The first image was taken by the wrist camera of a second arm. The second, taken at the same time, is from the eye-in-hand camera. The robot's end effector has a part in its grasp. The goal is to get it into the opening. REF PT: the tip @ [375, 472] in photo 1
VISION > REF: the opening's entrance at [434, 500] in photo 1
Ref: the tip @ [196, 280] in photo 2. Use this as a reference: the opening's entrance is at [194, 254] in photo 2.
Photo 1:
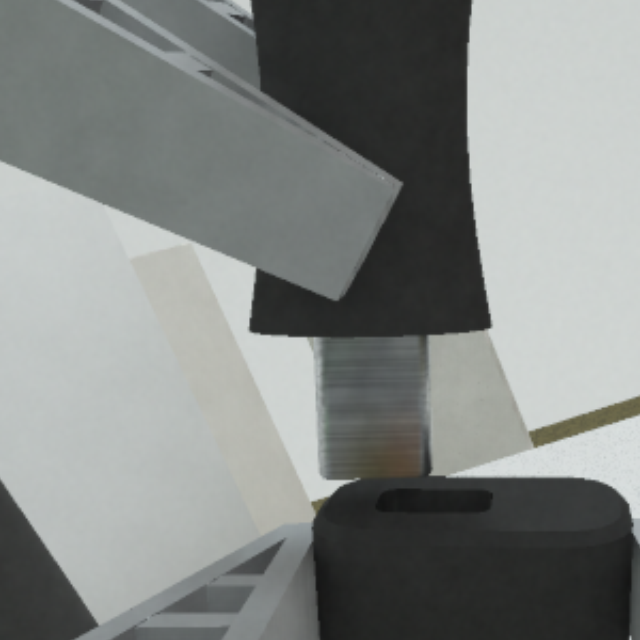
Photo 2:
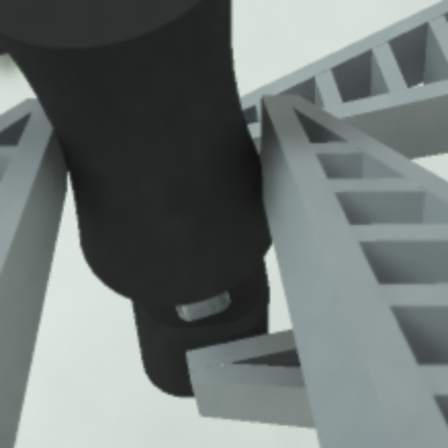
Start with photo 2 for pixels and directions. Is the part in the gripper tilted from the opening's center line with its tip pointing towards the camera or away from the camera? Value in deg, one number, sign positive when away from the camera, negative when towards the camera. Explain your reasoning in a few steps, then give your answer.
If it were straight, the part would be seen about 32° from end-on
It's seen about 32° from end-on
Its back end leans 32 - 32 = 0°
So: 0

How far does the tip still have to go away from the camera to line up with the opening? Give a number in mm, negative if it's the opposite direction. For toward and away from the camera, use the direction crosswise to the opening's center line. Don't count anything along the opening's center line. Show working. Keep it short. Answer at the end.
Photo 2: tip at [196, 280], opening at [194, 254]
Photo 1: tip at [375, 472], opening at [434, 500]
Let g be the gap along the axis, d the offset away from photo 2's camera, and s the offset to the right in photo 2
s ≈ -0.1 mm
In photo 2 it looks -3.5 mm out along the axis: 0.55 g + 0.84 d = -3.5
In photo 1 it looks 3.2 mm out along the axis: 0.94 g - 0.05 d - 0.34 s = 3.2
Solving: g = 3.0 mm, d = -6.2 mm
So: 6.2

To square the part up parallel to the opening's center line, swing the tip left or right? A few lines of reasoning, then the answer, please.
Tip at [196, 280]
50 mm back along its center line: [119, 15]
If it were straight, that would be at [174, 8]
The difference has a component of 55.4 px left
At about 10.19 px/mm, that's 55.4 / 10.19 = 5.4 mm
Its back end leans asin(5.4 / 50) = 6° that way, so its tip points right
So: Left

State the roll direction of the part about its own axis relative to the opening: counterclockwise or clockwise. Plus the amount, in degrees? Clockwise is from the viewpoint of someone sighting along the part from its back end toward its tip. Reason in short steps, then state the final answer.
Across its tip, its midline runs from [172, 287] to [219, 273]
Matched to the opening, that would run from [171, 284] to [220, 276]
So it's rolled about 9° counterclockwise
So: Counterclockwise, 9°

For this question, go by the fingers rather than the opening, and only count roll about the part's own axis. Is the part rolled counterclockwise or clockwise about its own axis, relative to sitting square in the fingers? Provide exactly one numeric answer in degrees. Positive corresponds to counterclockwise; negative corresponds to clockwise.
13
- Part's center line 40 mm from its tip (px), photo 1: [364, 76]
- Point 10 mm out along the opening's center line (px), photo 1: [431, 410]
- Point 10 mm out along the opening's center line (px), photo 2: [191, 212]
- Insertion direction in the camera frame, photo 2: [0.07, 0.67, 0.74]
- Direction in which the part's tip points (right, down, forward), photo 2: [0.18, 0.66, 0.73]
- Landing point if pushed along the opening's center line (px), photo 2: [197, 292]
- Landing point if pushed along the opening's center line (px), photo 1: [377, 499]
